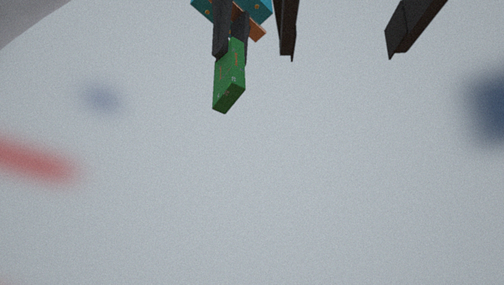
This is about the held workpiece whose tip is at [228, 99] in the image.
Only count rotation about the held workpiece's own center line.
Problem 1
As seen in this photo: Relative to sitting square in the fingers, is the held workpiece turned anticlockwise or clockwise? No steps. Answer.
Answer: Anticlockwise
